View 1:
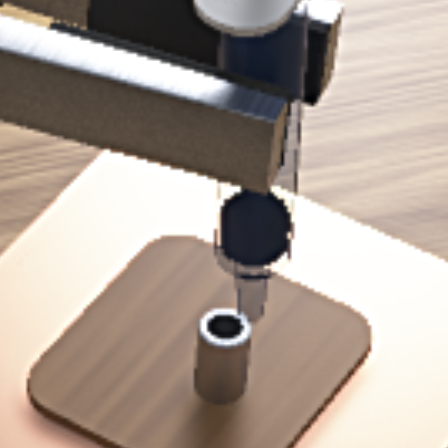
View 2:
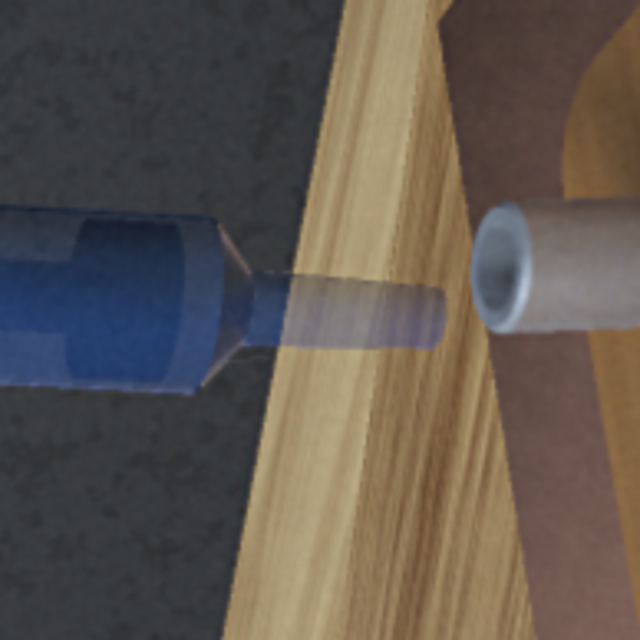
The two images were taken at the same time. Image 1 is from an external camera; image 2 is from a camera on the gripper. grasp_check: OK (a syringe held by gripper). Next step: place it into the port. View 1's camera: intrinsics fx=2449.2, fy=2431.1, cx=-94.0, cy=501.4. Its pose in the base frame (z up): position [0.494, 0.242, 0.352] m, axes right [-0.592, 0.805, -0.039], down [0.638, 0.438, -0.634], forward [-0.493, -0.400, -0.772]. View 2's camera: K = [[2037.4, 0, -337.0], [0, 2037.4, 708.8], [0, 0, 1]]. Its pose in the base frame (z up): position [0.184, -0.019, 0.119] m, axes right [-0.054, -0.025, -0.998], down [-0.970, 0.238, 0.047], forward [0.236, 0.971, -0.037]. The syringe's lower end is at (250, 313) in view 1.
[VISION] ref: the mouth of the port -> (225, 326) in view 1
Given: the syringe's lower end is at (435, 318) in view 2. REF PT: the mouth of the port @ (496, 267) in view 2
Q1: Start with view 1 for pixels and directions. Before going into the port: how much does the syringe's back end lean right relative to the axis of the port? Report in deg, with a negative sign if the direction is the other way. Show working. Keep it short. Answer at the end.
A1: Tip at (250, 313)
50 mm back along its center line: (260, 107)
If it were straight, that would be at (273, 82)
The difference has a component of 10.9 px left
At about 6.8 px/mm, that's 10.9 / 6.8 = 1.6 mm
Its back end leans asin(1.6 / 50) = 2° that way, so its tip points right
So: -2

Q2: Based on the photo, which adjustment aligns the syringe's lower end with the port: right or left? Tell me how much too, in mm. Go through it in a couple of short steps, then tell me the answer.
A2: Tip at (250, 313), port at (225, 326)
Gap along the axis ≈ 3.2 mm
Pushed straight in, it lands at (248, 327)
Its miss has a component of 23.8 px right
Scale that way ≈ 6.08 px/mm
Offset = 23.8 / 6.08 = 3.9 mm
So: 3.9 mm left
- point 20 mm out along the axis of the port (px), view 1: (232, 240)
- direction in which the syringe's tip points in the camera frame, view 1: [0.09, 0.55, 0.83]
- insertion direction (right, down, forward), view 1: [0.04, 0.63, 0.77]
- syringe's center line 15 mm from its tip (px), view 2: (222, 306)
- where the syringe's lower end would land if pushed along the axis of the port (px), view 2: (480, 316)

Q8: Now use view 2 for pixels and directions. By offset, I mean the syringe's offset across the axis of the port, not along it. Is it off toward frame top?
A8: No

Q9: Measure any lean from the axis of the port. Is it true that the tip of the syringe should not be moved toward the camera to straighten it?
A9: Yes

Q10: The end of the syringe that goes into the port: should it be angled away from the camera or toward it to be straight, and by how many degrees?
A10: Away from the camera, 4°
